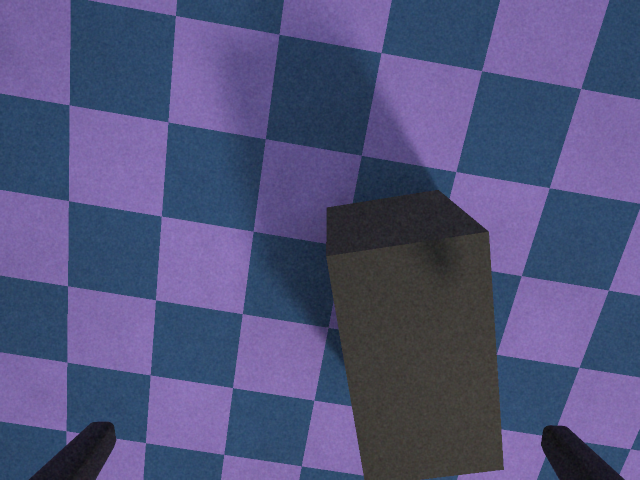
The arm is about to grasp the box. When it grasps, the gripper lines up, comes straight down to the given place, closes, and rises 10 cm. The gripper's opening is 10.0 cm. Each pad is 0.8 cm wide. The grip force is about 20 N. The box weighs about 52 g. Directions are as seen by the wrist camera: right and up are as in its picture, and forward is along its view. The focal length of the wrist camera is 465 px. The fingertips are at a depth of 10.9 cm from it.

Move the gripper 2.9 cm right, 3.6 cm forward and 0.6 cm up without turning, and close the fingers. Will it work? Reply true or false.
true

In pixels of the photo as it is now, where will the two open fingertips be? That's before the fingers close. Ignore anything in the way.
[259, 367] and [581, 369]
